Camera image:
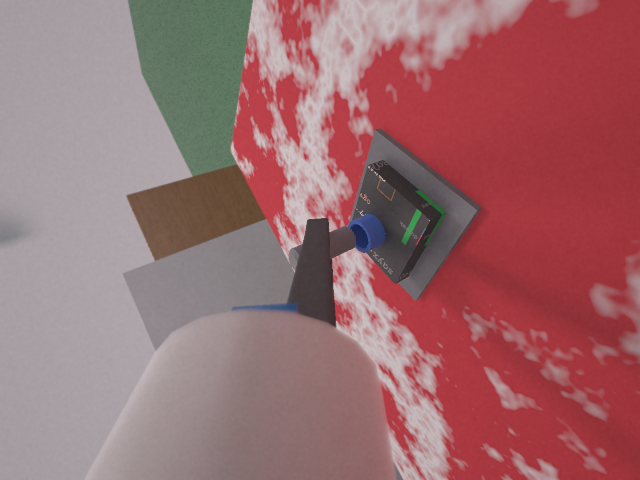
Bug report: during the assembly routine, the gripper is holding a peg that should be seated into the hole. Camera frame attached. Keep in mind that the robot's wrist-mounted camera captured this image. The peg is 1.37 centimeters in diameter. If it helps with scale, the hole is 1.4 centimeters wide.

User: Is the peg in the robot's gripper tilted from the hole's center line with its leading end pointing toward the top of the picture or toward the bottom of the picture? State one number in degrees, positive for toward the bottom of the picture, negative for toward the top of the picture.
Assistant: 0
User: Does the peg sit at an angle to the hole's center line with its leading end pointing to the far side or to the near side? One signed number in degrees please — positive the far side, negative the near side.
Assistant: 1
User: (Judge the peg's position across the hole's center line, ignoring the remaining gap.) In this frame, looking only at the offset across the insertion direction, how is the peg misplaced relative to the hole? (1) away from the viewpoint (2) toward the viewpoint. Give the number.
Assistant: 1
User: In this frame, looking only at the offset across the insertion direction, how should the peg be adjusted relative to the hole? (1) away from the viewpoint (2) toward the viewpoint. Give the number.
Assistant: 2
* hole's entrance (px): (358, 236)
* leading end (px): (350, 236)
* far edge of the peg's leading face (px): (346, 238)
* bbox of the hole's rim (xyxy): [350, 224, 367, 248]
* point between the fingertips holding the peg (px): (320, 243)
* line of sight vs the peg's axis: 58°
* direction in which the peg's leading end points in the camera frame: [0.82, -0.36, 0.46]
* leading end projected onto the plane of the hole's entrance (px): (352, 235)
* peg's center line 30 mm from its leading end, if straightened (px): (306, 256)
